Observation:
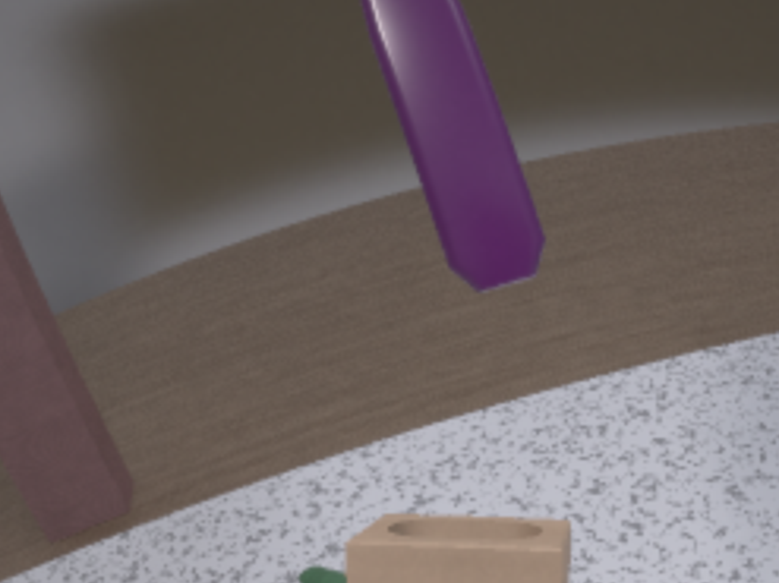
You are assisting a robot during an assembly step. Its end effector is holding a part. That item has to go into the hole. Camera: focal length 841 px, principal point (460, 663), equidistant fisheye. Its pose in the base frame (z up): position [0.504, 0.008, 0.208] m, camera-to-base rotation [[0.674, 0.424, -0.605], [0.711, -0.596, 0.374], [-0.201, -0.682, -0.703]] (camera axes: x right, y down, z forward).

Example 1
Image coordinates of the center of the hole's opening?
(464, 528)
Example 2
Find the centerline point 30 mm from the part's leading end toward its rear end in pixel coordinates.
(433, 68)
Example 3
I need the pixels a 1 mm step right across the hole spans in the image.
7.9
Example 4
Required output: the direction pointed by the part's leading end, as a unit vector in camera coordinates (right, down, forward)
[0.30, 0.91, 0.30]
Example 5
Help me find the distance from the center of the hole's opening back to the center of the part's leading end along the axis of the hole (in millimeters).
30.8 mm
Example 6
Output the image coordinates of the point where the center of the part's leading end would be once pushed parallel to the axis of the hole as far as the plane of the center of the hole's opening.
(505, 530)
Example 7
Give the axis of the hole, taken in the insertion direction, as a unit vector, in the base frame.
[0.18, -0.42, -0.89]
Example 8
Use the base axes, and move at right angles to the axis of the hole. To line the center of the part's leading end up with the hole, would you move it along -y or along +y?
-y
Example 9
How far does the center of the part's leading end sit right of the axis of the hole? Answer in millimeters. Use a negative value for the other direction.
5.2
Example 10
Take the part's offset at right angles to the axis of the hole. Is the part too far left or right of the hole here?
right
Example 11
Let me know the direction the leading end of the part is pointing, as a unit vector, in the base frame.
[0.40, -0.22, -0.89]
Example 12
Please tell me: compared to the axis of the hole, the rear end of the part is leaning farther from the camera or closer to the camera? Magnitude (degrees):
farther, 2.1°
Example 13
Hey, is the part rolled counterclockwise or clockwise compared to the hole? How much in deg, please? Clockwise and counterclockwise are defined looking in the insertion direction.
counterclockwise, 4.9°
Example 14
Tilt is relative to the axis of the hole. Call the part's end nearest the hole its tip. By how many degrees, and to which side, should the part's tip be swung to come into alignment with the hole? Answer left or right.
17.2 degrees, left
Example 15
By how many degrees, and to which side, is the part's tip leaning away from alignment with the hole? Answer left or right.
17.2 degrees, right
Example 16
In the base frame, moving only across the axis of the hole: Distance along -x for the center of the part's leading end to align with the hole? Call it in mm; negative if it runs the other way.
4.1
